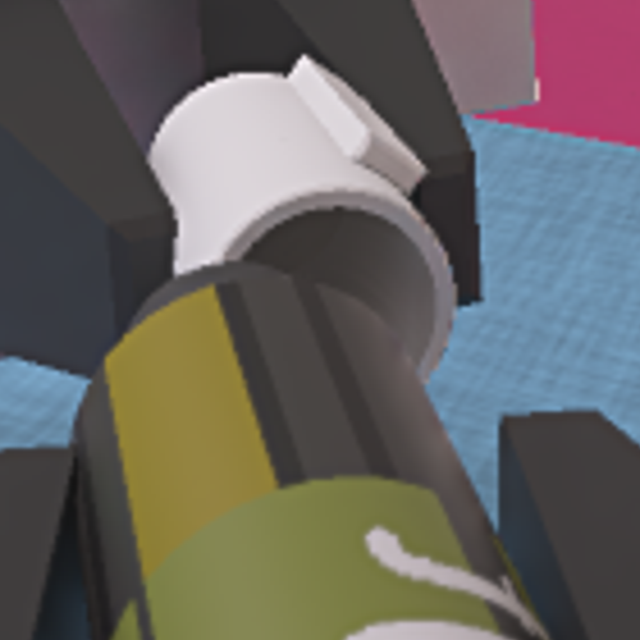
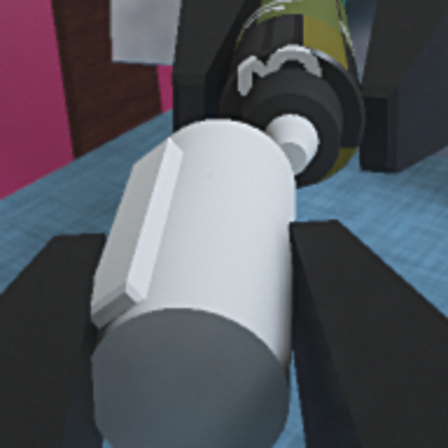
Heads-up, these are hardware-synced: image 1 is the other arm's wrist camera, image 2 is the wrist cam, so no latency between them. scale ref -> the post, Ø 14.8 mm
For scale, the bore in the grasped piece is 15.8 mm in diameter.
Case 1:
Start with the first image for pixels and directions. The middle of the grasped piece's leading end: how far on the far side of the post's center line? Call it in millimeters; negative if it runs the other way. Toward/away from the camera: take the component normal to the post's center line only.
5.2
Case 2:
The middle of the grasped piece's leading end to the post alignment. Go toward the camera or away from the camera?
Toward
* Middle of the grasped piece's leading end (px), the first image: (329, 315)
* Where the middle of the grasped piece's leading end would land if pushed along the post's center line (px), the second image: (223, 179)
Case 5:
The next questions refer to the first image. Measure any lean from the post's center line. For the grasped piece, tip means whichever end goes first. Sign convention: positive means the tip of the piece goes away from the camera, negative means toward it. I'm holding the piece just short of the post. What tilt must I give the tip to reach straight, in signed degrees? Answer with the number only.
8.5
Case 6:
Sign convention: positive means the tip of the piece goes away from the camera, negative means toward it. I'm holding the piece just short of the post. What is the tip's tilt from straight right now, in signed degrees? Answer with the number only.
-8.5
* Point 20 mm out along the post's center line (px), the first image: (169, 177)
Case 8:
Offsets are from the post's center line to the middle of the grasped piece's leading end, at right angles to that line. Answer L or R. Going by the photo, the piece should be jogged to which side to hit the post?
L
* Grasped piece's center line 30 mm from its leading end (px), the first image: (256, 186)
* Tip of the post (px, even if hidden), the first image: (209, 308)
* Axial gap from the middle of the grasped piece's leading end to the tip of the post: 1.5 mm
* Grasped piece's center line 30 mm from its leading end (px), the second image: (191, 368)
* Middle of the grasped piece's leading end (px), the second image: (221, 184)
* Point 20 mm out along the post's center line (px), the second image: (286, 235)
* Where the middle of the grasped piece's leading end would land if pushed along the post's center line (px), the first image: (334, 327)
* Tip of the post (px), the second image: (289, 158)
